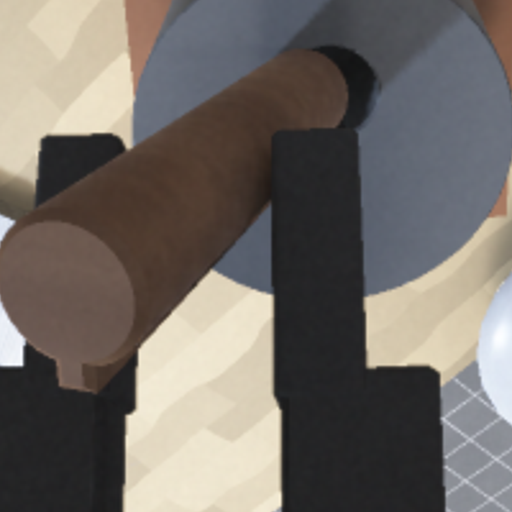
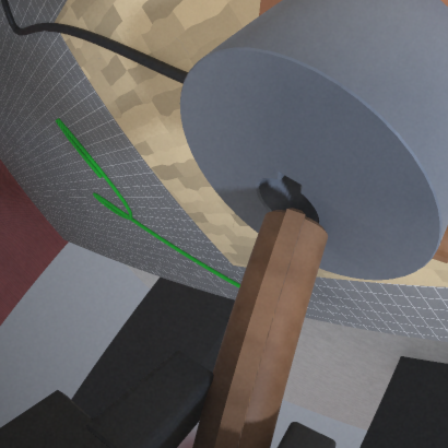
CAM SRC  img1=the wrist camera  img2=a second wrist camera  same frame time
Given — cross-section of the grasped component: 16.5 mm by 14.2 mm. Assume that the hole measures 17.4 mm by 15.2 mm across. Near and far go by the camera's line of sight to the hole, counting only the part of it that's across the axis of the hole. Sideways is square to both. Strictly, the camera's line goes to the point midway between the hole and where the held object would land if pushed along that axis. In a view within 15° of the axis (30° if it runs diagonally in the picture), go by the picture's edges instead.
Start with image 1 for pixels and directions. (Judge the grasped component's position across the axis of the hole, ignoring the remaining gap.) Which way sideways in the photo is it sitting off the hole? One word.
left

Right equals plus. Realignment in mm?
4.0 mm

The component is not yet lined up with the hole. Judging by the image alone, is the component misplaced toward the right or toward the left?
Toward the left

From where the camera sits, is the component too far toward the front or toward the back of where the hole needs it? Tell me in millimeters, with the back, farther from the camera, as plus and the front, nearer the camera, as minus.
-0.7 mm

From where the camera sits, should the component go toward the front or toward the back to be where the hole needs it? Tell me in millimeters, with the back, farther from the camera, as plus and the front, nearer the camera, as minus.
+0.7 mm

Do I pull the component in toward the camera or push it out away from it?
Push it out away from the camera, 0.7 mm.

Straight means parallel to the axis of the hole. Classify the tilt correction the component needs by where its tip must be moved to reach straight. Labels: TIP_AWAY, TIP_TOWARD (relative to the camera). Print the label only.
TIP_TOWARD

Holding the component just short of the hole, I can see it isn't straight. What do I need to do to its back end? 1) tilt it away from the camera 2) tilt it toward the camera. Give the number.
1

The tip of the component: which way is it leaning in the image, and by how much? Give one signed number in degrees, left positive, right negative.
-13.3°
